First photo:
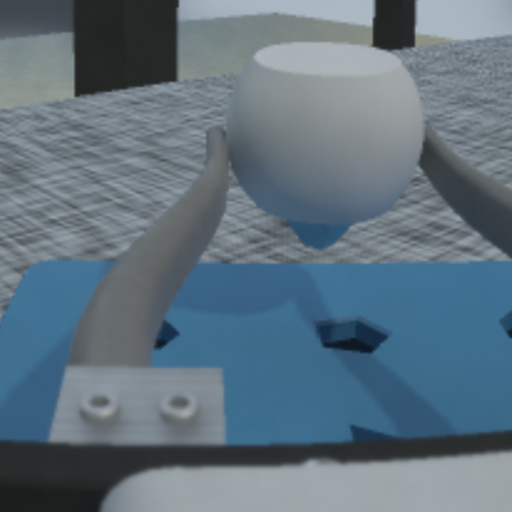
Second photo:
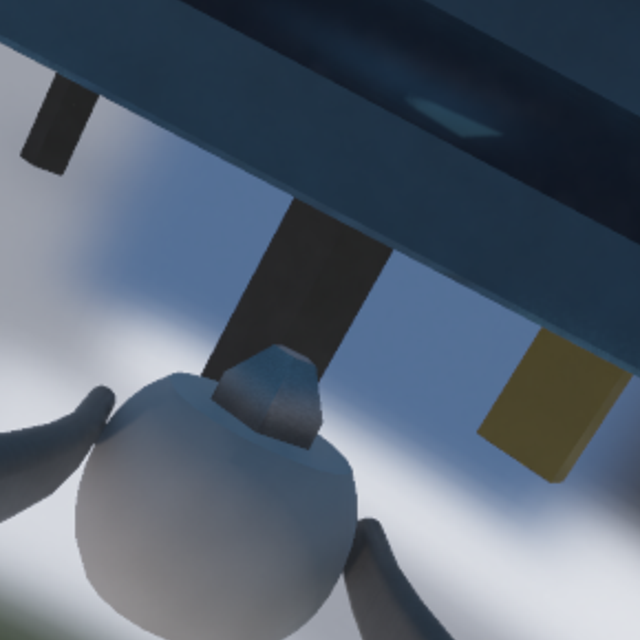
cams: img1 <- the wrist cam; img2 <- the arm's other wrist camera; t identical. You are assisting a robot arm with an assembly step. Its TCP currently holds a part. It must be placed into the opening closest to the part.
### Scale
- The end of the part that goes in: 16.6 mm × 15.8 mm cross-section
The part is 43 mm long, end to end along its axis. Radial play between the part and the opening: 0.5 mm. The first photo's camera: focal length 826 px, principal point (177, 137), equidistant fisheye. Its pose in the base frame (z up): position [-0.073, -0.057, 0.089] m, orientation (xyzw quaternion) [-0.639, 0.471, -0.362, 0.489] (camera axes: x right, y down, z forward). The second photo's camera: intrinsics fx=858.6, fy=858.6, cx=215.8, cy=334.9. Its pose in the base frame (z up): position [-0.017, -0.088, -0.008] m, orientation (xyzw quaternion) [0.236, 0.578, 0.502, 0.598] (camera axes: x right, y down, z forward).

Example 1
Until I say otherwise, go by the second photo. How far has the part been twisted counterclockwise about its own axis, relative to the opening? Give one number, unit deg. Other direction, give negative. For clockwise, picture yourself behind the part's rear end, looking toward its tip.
-12

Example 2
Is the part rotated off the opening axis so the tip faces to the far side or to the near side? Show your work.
Tip at (295, 354)
30 mm back along its center line: (207, 522)
If it were straight, that would be at (206, 515)
The difference has a component of 5.8 px to the near side
At about 2.59 px/mm, that's 5.8 / 2.59 = 2.2 mm
Its rear end leans asin(2.2 / 30) = 4° that way, so its tip points to the far side
So: far side

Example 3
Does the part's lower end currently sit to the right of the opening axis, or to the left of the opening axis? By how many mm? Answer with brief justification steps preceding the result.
Tip at (295, 354), opening at (314, 183)
Gap along the axis ≈ 23.9 mm
Pushed straight in, it lands at (373, 213)
Its miss has a component of 65.8 px right
Scale that way ≈ 6.88 px/mm
Offset = 65.8 / 6.88 = 9.6 mm
So: right, 9.6 mm
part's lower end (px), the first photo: (318, 242)
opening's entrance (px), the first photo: (351, 333)
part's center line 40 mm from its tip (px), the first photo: (327, 72)
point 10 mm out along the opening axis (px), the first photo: (354, 296)
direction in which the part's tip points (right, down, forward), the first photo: [0.01, 0.94, 0.33]
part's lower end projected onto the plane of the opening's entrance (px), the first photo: (312, 334)
